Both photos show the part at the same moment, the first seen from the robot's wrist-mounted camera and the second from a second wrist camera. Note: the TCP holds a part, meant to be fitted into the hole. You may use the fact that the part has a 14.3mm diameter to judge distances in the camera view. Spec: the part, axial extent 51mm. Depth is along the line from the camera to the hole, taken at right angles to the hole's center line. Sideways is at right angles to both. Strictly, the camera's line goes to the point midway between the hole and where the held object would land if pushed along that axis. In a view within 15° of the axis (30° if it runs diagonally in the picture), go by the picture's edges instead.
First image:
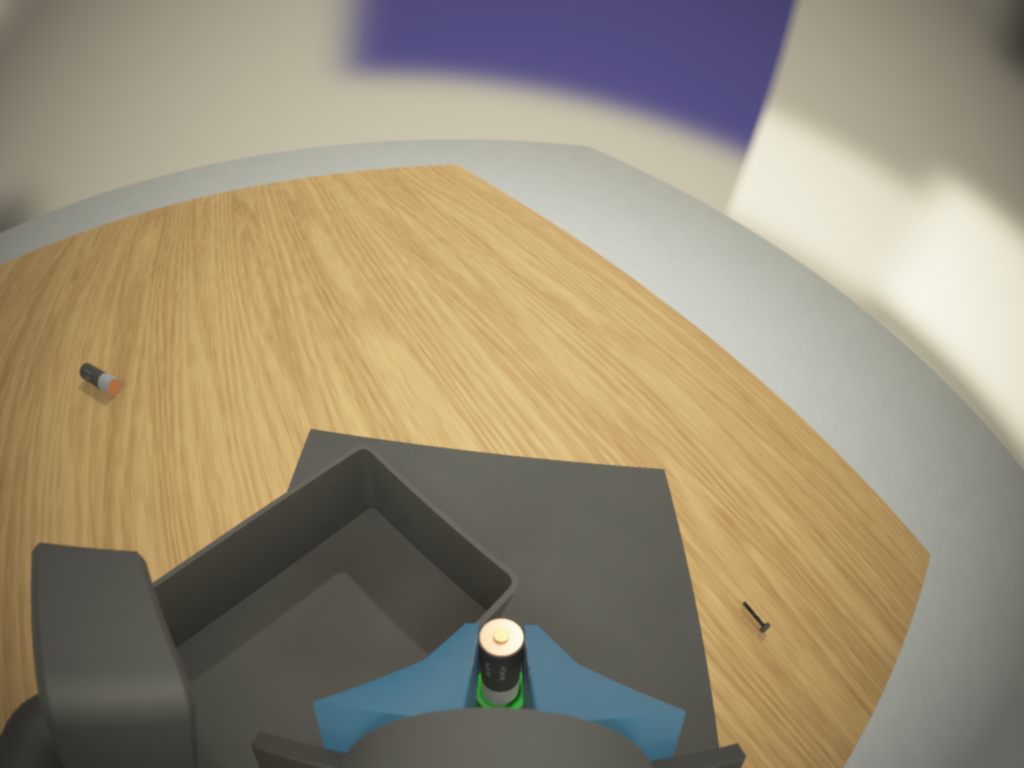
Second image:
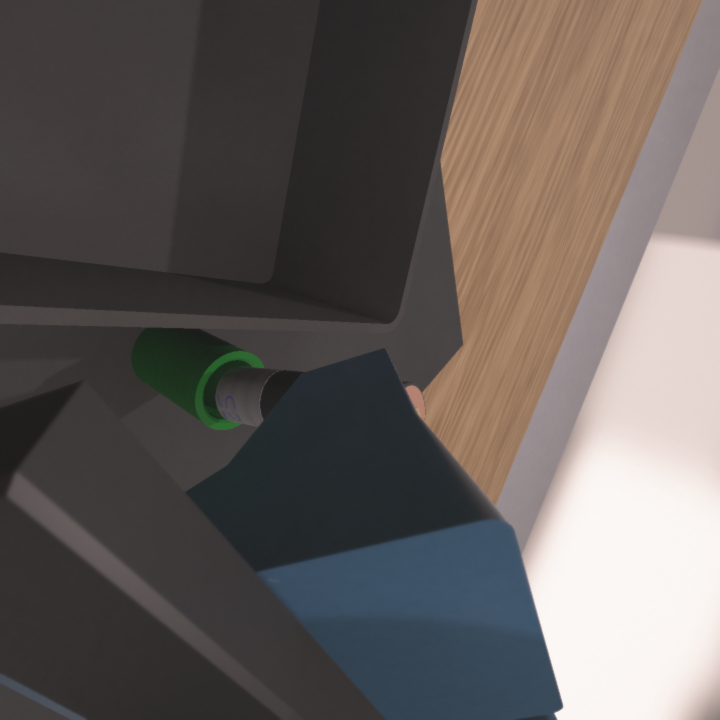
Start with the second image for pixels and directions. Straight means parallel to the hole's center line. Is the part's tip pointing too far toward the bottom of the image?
Yes
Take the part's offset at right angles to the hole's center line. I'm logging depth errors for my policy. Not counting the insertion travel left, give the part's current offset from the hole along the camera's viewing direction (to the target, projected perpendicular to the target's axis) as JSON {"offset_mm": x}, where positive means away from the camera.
{"offset_mm": -1.1}
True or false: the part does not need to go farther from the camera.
False
